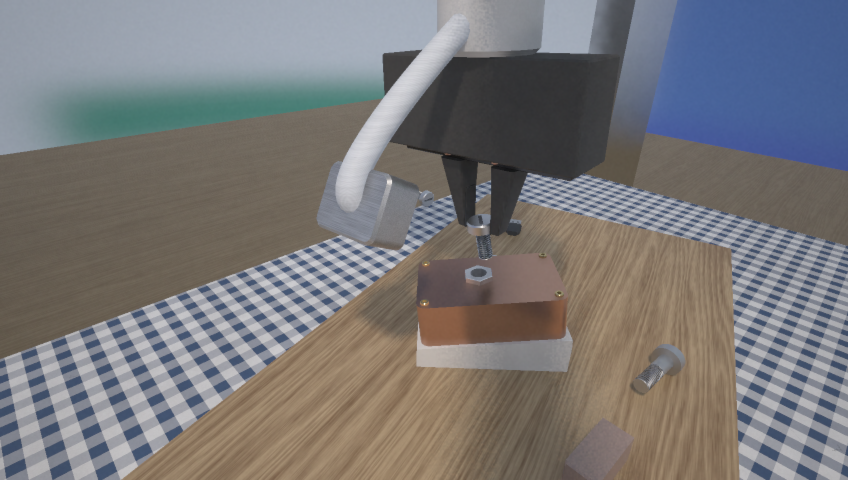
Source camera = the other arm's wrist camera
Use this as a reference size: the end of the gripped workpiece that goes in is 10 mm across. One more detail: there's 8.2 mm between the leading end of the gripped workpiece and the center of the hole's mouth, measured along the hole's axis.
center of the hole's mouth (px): (478, 272)
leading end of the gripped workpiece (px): (485, 256)
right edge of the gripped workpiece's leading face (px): (492, 255)
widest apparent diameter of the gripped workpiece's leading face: 14 px
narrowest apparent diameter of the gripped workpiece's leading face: 7 px
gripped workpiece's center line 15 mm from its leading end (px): (483, 237)
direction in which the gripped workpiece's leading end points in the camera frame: [0.19, 0.87, 0.46]
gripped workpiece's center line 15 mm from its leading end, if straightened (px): (485, 237)
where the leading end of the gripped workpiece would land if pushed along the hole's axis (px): (486, 266)

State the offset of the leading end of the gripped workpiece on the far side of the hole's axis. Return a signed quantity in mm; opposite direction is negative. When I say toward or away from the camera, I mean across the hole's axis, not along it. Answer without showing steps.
7.8

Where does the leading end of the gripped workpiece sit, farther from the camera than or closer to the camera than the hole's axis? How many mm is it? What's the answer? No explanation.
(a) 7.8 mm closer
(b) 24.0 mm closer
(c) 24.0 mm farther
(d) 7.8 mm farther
d

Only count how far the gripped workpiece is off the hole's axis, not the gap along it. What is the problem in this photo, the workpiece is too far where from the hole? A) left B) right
B

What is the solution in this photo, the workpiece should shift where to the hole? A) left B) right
A

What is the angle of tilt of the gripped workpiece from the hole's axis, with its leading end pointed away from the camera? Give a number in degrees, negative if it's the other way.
2.3

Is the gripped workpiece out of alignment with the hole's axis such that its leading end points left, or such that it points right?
right
